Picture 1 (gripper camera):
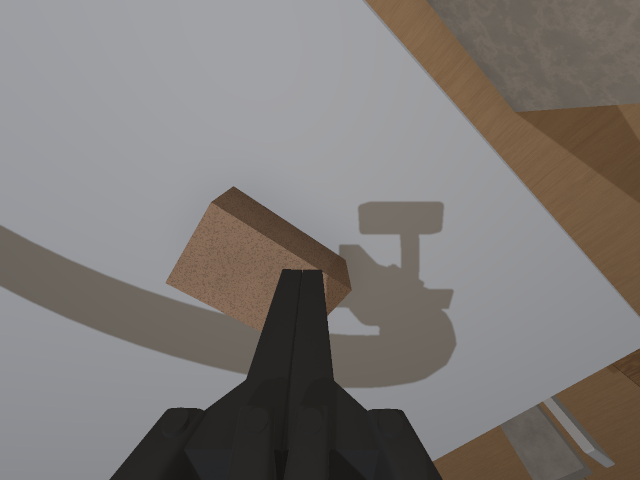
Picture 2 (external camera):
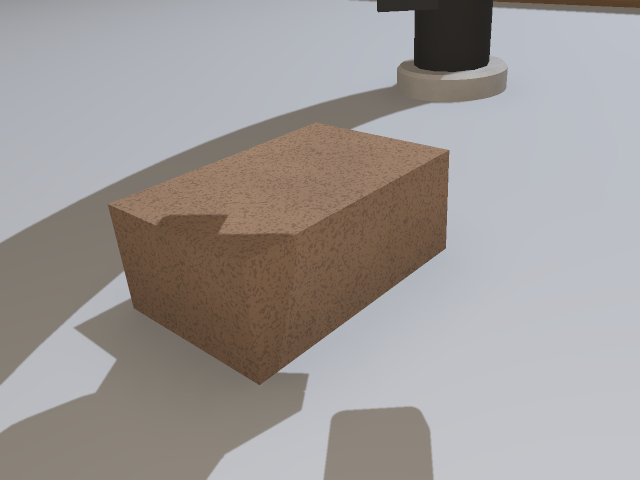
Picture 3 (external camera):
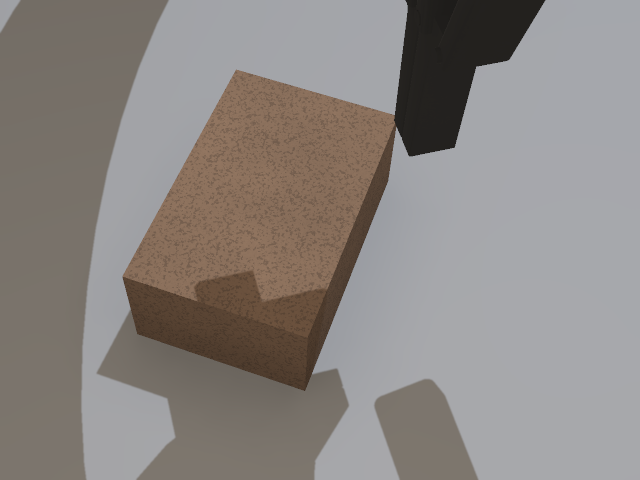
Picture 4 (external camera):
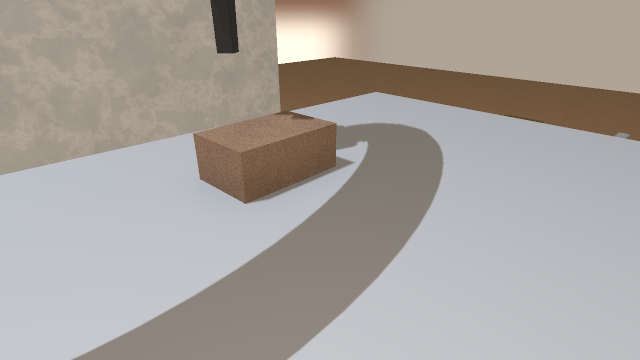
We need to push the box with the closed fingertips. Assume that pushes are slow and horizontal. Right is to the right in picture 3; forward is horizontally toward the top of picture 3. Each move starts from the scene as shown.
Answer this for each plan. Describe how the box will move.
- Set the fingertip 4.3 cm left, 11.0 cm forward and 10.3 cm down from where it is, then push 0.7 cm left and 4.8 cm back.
It slides along with almost no turn.
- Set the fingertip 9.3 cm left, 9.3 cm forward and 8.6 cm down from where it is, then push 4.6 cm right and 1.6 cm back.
It slides, and turns clockwise by about 25° (seen from above).
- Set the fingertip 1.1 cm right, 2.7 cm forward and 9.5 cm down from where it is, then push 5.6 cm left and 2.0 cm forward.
It slides, and turns counterclockwise by about 35° (seen from above).
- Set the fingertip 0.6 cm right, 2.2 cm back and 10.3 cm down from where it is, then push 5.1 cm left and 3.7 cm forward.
It slides along with almost no turn.
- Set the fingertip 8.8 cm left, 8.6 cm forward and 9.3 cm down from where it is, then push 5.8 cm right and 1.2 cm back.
It slides, and turns clockwise by about 35° (seen from above).
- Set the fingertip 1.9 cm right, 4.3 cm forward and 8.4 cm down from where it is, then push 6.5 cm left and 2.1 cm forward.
It slides, and turns counterclockwise by about 35° (seen from above).
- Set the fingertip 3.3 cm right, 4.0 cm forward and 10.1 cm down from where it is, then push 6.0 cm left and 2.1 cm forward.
It slides, and turns counterclockwise by about 25° (seen from above).
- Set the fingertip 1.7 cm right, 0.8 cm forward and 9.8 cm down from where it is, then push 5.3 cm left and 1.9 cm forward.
It slides, and turns counterclockwise by about 20° (seen from above).
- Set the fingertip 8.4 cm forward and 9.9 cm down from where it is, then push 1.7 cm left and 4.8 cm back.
It slides, and turns clockwise by about 20° (seen from above).
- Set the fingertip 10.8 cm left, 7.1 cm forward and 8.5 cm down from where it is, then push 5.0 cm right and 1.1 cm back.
It slides, and turns clockwise by about 20° (seen from above).
